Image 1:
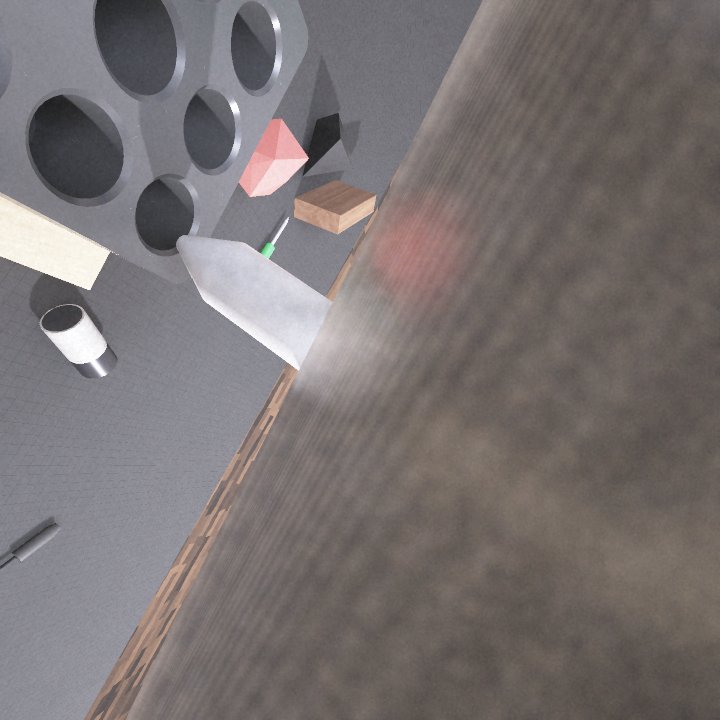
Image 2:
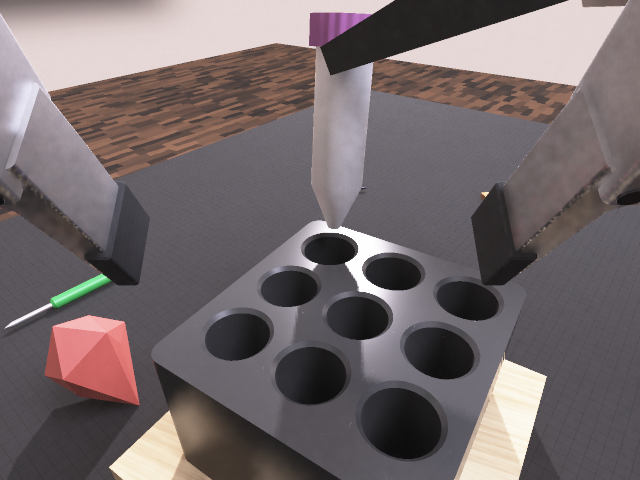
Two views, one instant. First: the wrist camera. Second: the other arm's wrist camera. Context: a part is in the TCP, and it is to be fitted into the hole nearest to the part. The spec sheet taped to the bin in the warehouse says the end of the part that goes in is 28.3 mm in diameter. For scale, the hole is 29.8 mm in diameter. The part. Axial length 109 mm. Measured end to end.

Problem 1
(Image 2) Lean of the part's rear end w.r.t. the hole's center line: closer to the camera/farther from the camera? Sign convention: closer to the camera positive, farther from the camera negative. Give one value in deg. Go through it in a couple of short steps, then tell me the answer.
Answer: If it were straight, the part would be seen about 58° from end-on
It's seen about 67° from end-on
Its rear end leans 67 - 58 = 9° farther from the camera, so its tip points closer to the camera
So: -9

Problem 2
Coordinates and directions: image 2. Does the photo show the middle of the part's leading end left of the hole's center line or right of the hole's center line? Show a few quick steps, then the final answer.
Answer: Tip at (333, 226), hole at (329, 247)
Gap along the axis ≈ 10.0 mm
Pushed straight in, it lands at (333, 241)
Its miss has a component of 3.9 px right
Scale that way ≈ 1.7 px/mm
Offset = 3.9 / 1.7 = 2.3 mm
So: right

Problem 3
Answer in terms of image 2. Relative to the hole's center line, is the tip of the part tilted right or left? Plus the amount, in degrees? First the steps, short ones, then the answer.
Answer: Tip at (333, 226)
50 mm back along its center line: (339, 140)
If it were straight, that would be at (335, 144)
The difference has a component of 4.3 px right
At about 1.91 px/mm, that's 4.3 / 1.91 = 2.3 mm
Its rear end leans asin(2.3 / 50) = 3° that way, so its tip points left
So: 3° left

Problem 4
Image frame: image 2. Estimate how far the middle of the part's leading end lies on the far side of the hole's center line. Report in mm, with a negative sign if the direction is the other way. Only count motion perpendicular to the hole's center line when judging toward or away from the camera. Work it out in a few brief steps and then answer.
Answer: Image 2: tip at (333, 226), hole at (329, 247)
Image 1: tip at (183, 242), hole at (170, 217)
Let g be the gap along the axis, d the offset away from image 2's camera, and s the offset to the right in image 2
s ≈ 2.3 mm
In image 2 it looks 12.3 mm out along the axis: 0.82 g + 0.57 d = 12.3
In image 1 it looks 7.6 mm across the axis (down is positive): 0.94 d + 0.34 s = 7.6
Solving: g = 10.0 mm, d = 7.3 mm
So: 7.3
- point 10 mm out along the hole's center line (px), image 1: (188, 225)
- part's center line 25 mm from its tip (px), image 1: (227, 273)
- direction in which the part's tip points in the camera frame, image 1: [-0.80, -0.56, 0.21]
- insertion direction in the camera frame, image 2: [0.02, 0.82, 0.57]
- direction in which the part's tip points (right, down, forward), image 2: [-0.04, 0.90, 0.44]
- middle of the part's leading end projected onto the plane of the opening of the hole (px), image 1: (165, 234)

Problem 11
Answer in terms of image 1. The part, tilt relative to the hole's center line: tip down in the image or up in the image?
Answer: up

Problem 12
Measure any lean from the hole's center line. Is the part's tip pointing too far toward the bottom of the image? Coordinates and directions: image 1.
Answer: No

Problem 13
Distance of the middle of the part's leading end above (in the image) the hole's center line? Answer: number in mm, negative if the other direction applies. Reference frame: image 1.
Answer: -7.5

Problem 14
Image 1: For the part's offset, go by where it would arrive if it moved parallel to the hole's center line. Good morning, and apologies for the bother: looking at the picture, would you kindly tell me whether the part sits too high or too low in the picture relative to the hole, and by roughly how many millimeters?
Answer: Too low, by 7.5 mm
